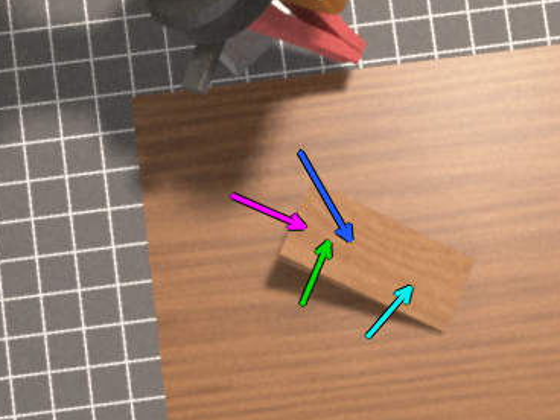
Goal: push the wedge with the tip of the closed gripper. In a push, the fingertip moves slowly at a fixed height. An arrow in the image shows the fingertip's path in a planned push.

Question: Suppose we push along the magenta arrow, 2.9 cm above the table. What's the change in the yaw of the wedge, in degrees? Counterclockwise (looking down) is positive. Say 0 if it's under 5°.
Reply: 0
